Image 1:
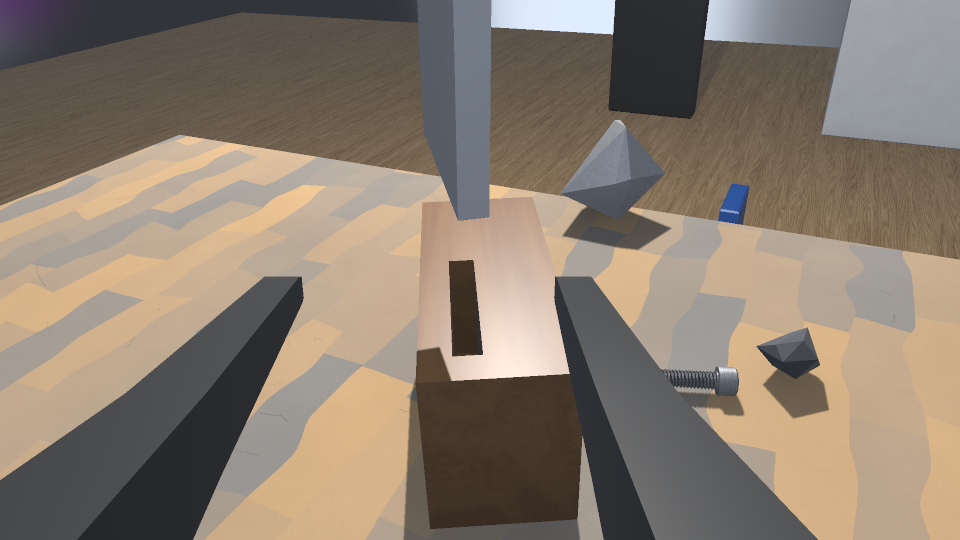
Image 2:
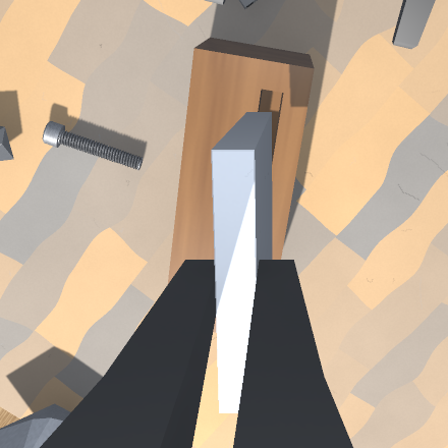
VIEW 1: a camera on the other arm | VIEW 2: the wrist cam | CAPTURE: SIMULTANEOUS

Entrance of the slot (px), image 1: [464, 302]
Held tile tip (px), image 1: [453, 171]
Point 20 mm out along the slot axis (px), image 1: [460, 236]
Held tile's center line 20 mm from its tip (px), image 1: [451, 91]
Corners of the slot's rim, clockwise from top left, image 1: [448, 261], [473, 259], [483, 354], [452, 356]
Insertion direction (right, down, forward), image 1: [0.03, 0.87, 0.50]
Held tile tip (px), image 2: [260, 194]
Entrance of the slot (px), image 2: [261, 160]
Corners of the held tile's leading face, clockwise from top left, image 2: [246, 111], [271, 111], [272, 271], [249, 271]
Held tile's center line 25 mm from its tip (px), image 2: [255, 212]
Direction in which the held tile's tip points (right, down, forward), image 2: [0.01, -0.27, 0.96]
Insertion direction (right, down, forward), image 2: [0.00, -0.37, 0.93]
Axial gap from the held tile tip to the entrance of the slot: 37.7 mm
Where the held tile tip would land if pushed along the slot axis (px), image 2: [264, 162]
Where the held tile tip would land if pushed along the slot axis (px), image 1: [460, 301]

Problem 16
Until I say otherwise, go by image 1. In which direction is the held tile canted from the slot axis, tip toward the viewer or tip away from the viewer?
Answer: Away

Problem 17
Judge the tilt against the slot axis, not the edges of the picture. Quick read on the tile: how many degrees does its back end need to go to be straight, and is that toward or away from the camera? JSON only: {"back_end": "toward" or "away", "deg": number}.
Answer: {"back_end": "away", "deg": 5.6}

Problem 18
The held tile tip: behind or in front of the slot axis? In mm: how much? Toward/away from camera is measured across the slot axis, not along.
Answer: 0.6 mm behind

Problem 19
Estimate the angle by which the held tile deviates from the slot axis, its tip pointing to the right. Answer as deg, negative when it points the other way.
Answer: -1.5

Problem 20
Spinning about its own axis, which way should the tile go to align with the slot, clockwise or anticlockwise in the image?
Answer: It should go clockwise.

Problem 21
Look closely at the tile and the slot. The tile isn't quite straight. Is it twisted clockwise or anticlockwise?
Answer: anticlockwise
